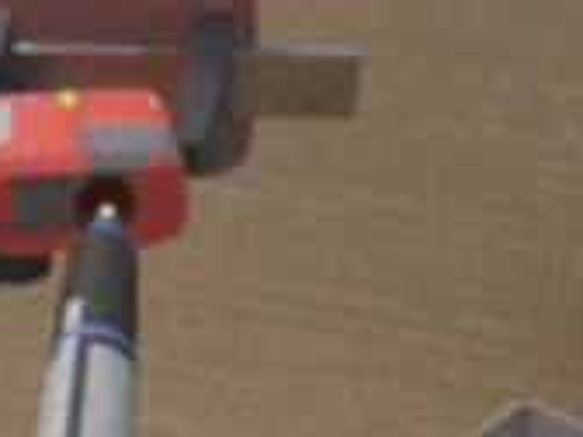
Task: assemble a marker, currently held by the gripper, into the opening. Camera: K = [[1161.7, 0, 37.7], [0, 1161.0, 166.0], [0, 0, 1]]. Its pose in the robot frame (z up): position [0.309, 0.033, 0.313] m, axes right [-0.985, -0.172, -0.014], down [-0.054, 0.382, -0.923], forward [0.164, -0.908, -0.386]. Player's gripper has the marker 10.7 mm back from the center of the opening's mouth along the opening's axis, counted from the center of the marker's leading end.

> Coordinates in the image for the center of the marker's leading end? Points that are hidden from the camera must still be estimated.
(107, 210)
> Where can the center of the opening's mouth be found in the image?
(105, 205)
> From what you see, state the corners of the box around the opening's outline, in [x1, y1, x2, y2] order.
[72, 175, 138, 234]
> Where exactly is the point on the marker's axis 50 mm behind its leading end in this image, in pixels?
(95, 335)
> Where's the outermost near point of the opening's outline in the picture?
(100, 175)
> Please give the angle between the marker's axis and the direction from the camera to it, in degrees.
22.2 deg
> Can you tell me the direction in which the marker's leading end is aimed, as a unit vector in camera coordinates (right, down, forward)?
[0.09, -0.34, 0.94]
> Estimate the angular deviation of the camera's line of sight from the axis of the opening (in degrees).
26.4 deg
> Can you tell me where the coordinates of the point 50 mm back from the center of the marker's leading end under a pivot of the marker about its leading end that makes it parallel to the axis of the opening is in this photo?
(131, 355)
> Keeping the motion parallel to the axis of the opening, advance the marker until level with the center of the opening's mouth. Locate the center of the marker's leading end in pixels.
(103, 186)
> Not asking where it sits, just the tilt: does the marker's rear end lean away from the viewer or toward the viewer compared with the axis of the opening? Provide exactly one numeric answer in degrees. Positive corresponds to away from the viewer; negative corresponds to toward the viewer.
-5.0
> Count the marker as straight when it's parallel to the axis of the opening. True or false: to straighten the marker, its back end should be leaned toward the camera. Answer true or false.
false
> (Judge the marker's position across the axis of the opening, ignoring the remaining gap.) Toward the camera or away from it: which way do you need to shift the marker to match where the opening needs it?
Away
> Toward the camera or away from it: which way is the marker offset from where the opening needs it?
Toward
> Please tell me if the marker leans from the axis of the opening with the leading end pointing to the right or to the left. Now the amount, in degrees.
Right, 5.6 deg
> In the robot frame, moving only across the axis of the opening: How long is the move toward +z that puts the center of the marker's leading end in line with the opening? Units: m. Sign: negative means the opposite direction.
-0.0042
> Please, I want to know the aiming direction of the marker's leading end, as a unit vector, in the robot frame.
[0.08, -1.00, -0.05]
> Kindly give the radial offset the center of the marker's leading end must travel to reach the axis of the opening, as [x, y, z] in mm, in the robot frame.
[-0.4, -0.2, -4.2]
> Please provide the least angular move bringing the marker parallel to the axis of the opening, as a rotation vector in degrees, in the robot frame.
[-4, -1, 6]
